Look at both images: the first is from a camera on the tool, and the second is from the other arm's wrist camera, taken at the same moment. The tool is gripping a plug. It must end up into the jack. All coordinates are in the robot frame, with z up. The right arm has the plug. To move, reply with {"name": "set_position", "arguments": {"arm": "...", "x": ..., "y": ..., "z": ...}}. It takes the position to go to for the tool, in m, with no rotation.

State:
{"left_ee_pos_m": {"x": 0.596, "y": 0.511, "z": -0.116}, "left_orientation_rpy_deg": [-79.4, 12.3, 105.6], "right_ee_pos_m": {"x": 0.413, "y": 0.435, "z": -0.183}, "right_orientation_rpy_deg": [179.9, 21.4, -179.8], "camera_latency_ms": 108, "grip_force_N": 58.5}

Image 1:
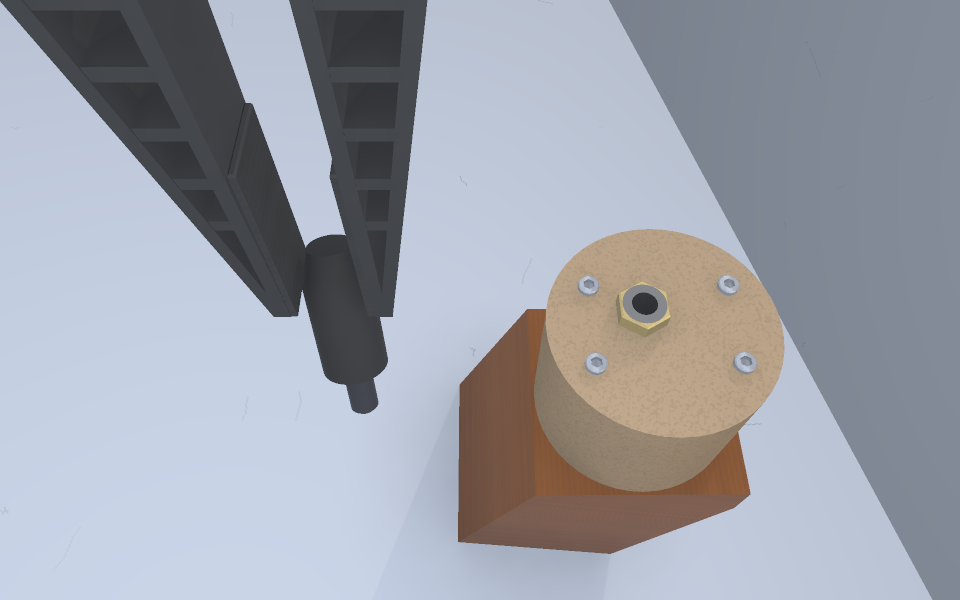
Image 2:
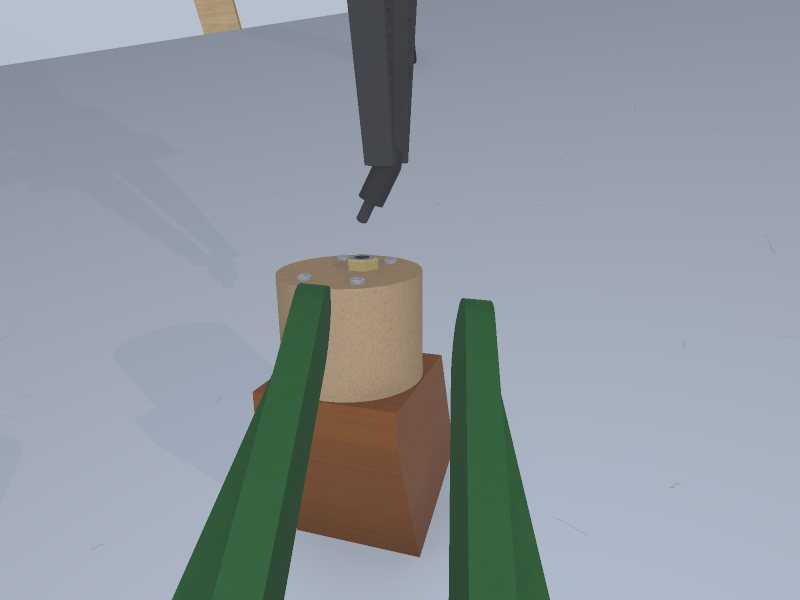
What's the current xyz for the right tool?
{"x": 0.413, "y": 0.435, "z": -0.183}
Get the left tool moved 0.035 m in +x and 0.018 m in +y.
{"name": "set_position", "arguments": {"arm": "left", "x": 0.631, "y": 0.529, "z": -0.116}}
